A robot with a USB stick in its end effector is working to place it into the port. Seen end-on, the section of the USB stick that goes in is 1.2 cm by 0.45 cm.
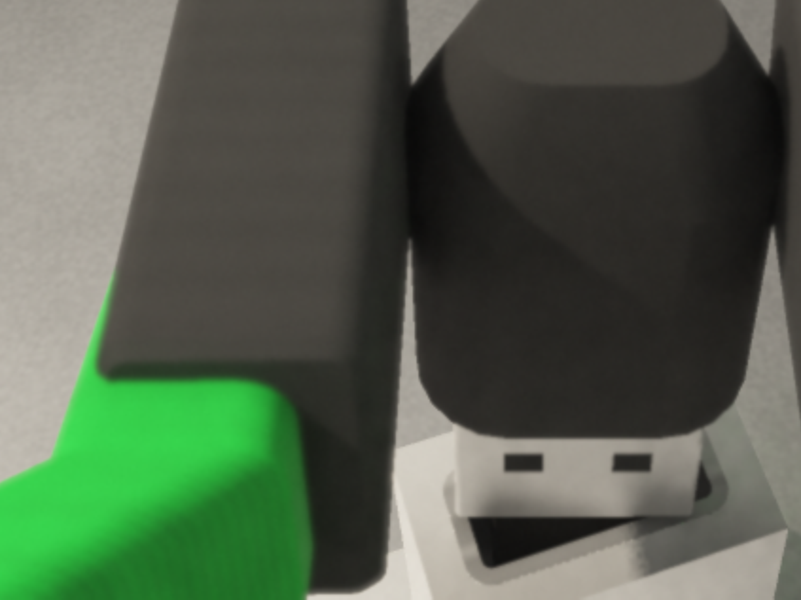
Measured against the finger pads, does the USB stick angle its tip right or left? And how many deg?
left, 1°
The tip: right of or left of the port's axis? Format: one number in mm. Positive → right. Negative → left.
-1
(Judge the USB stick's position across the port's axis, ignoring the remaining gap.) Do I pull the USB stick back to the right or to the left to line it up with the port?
right
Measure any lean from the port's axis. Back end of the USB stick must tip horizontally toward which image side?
Left
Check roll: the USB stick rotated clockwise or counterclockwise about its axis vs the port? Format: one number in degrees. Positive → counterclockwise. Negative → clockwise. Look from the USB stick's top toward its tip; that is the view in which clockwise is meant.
-18
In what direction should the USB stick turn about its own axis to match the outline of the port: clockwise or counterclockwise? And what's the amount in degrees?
counterclockwise, 18°
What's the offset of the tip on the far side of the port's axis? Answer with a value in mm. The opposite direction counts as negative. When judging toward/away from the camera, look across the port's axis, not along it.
0
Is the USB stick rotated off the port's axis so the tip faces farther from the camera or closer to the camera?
closer
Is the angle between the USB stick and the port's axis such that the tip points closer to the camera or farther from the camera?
closer
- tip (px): (573, 478)
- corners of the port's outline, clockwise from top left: (456, 483), (681, 412), (715, 495), (484, 571)
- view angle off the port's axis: 24°
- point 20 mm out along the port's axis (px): (589, 291)
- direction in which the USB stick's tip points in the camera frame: [-0.04, 0.70, 0.71]
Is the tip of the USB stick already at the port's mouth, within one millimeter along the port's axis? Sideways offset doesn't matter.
yes
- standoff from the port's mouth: 0 mm
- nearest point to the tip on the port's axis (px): (585, 485)
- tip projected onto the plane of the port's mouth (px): (573, 481)
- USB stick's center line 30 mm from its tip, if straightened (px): (575, 147)
